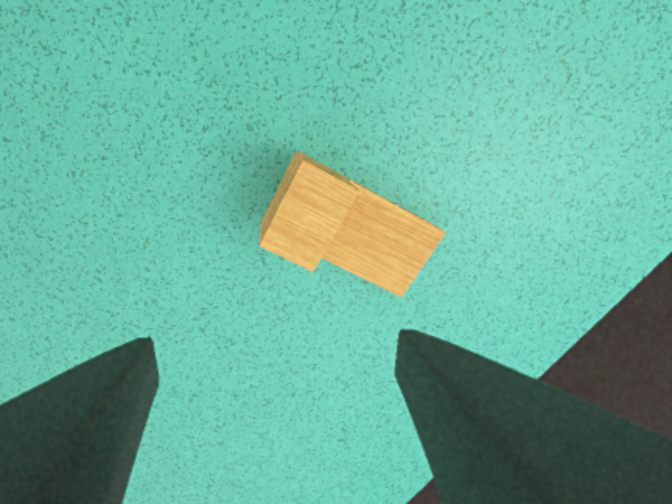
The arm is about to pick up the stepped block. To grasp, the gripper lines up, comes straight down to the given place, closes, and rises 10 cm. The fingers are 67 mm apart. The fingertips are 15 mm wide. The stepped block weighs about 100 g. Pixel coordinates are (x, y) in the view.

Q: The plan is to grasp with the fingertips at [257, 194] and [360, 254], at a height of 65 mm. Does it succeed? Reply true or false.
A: false
